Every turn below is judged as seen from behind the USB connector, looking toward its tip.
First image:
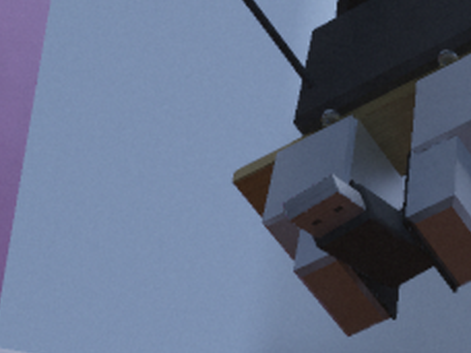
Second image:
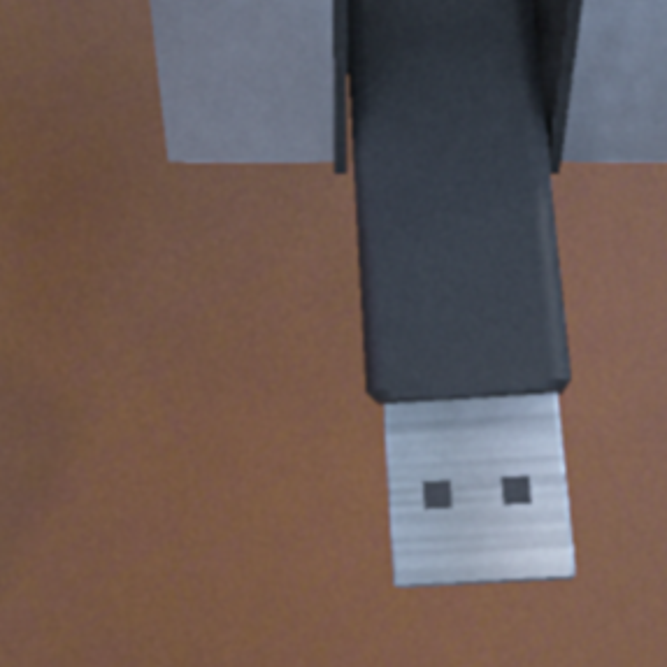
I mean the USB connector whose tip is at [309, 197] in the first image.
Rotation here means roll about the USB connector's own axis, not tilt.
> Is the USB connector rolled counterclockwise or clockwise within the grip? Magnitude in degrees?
Clockwise, 6.5 degrees

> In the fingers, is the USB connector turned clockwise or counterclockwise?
Clockwise
